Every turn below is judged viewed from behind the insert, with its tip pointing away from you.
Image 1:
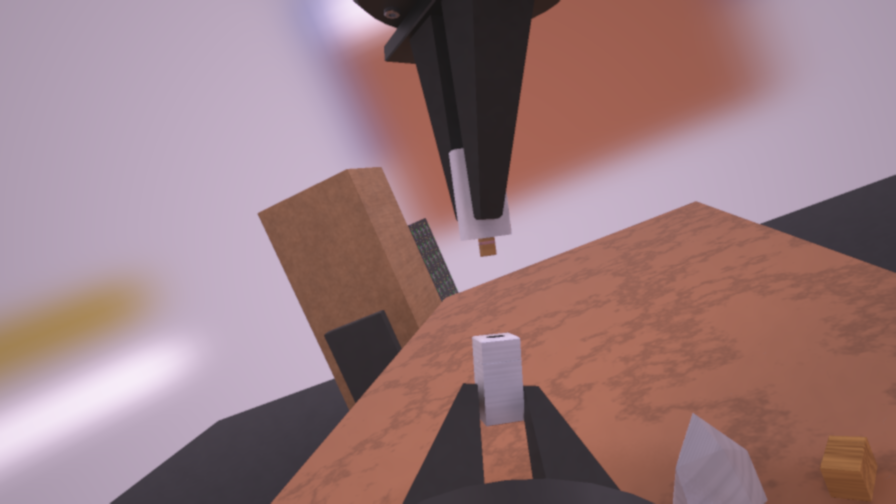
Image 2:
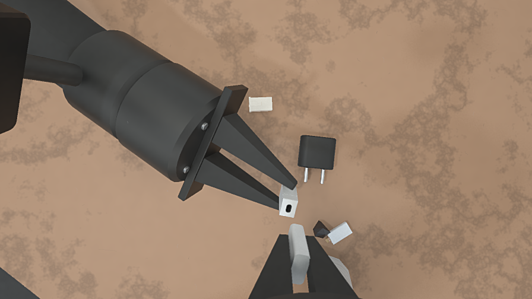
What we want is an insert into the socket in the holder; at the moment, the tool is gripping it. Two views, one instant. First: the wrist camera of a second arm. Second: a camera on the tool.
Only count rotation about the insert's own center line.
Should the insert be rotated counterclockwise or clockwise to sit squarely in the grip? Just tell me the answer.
Counterclockwise
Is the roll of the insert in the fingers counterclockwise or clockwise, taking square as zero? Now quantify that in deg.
10° clockwise
